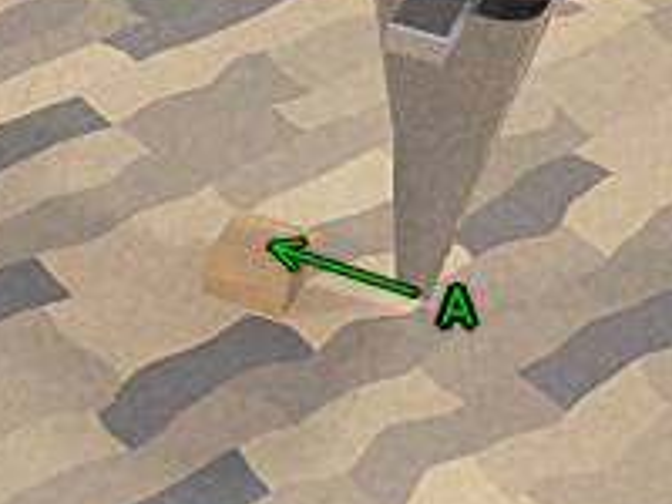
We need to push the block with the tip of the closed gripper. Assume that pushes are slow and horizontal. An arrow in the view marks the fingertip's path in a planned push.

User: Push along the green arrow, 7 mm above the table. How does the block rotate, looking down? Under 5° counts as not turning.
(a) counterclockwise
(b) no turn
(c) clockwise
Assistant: a
